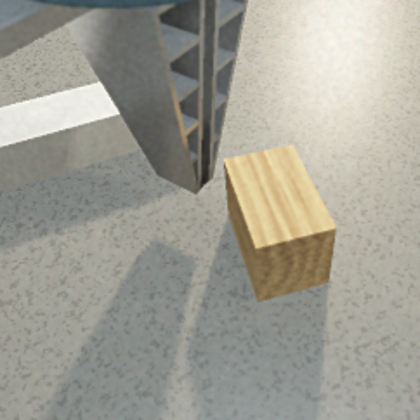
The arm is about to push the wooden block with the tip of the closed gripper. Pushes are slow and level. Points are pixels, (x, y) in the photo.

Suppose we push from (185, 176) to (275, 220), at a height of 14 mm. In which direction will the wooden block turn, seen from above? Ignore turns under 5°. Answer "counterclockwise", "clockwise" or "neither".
clockwise
